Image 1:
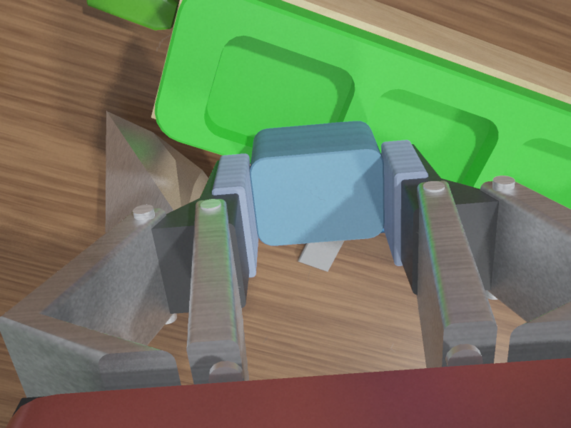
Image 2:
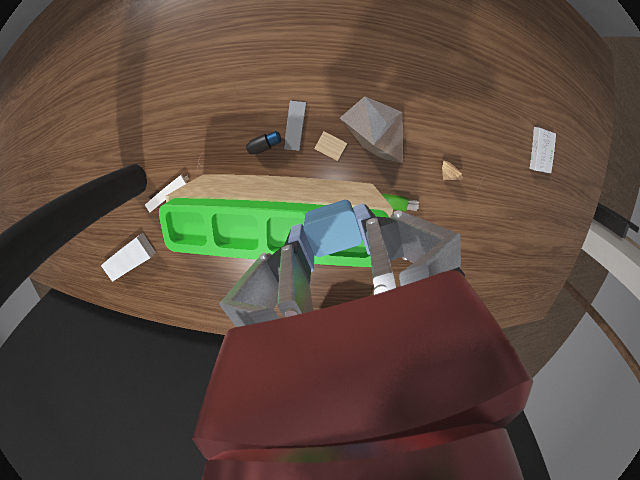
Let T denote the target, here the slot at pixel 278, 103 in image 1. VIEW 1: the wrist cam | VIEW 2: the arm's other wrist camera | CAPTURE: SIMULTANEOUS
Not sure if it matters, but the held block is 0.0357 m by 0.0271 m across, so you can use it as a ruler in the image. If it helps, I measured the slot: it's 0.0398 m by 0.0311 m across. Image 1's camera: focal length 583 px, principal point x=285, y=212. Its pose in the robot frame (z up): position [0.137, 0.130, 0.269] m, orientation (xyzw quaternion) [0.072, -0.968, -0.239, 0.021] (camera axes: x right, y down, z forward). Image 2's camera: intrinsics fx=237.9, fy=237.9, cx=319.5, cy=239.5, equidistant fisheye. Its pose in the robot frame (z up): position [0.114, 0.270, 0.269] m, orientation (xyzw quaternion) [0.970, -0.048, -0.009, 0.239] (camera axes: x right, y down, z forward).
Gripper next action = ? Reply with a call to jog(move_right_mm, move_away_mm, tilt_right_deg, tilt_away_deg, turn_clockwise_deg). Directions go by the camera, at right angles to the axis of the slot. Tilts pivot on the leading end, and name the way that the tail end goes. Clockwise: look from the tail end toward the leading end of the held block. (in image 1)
jog(-9.4, -20.5, 0, 0, 24)
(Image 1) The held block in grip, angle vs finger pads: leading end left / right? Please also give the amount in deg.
0°
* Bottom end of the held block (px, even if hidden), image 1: x=314, y=166
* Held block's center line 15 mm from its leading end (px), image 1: x=317, y=186
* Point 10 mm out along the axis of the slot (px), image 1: x=278, y=114
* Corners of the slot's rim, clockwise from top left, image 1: x=228, y=28, x=362, y=75, x=323, y=170, x=198, y=130
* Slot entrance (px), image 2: x=350, y=240
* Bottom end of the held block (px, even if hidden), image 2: x=331, y=221
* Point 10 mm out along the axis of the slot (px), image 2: x=352, y=246
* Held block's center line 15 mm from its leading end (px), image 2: x=332, y=229
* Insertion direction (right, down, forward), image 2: [-0.01, -0.47, 0.89]
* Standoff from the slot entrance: 0.1 mm
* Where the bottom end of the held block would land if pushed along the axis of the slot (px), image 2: x=331, y=221
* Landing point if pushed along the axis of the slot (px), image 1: x=314, y=165
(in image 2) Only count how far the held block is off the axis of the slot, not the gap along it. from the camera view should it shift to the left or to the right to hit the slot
to the right
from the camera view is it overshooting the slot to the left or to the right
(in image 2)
to the left
